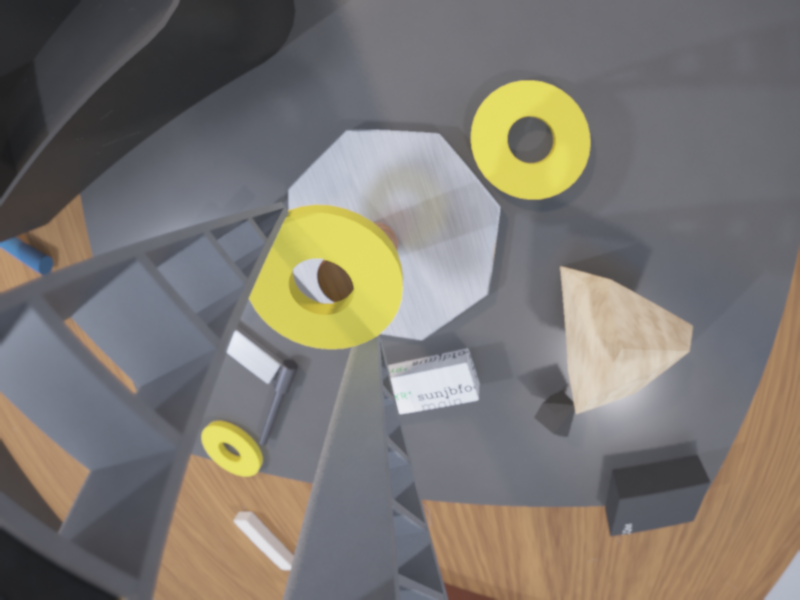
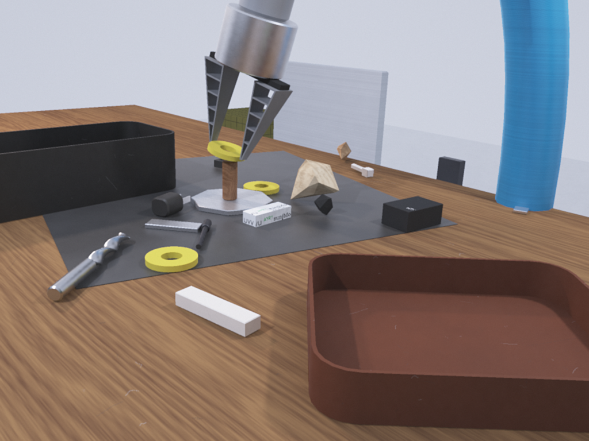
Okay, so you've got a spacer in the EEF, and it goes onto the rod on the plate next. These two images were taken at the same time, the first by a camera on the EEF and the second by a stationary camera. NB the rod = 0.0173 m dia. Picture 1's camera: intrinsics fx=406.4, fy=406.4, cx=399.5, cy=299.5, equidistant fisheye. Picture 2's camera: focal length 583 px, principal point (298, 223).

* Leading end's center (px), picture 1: (324, 276)
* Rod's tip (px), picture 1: (340, 281)
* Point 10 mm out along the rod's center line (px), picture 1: (329, 293)
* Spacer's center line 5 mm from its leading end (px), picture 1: (321, 286)
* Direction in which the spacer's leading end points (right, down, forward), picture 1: [0.02, -0.58, 0.81]
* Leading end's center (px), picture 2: (226, 153)
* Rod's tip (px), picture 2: (229, 160)
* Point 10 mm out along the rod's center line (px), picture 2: (229, 151)
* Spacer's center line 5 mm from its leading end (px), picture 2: (227, 149)
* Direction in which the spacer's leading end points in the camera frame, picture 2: [-0.29, 0.87, 0.41]
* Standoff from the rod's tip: 7 mm
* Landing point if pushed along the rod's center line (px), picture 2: (226, 159)
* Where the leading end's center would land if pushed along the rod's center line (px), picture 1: (333, 268)
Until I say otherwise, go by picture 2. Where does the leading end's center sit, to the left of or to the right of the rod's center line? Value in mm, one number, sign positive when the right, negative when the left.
-3
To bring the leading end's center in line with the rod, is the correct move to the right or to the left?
Right
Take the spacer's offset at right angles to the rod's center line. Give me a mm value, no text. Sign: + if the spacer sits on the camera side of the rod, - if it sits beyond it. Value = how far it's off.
-3
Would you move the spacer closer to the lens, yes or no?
Yes
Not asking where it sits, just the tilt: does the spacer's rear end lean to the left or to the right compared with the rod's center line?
Right
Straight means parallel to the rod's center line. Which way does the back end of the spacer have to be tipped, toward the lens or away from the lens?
Away from the lens
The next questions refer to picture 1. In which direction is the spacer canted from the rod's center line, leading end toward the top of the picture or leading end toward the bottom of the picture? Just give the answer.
Up
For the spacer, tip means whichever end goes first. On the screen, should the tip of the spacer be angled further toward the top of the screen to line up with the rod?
No
